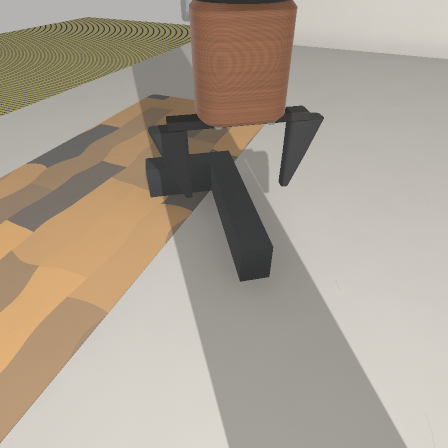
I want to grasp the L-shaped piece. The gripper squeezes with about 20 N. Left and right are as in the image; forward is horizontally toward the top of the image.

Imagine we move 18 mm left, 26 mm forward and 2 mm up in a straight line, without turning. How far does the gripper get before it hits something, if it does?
All the way
